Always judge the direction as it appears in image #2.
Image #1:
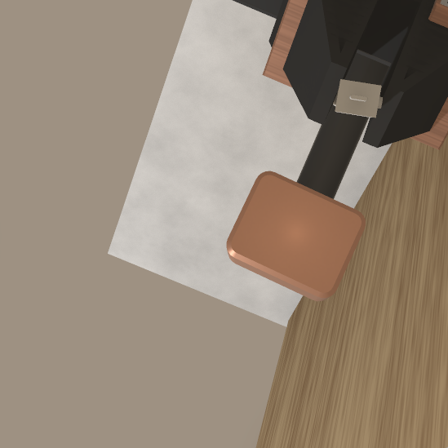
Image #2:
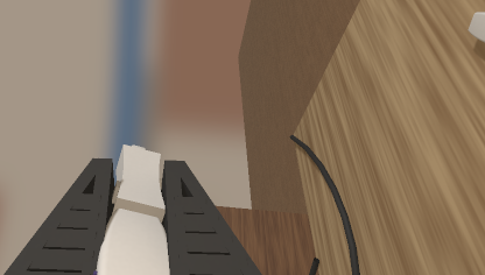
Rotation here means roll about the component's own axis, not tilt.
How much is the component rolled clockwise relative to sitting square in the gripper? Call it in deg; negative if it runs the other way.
14
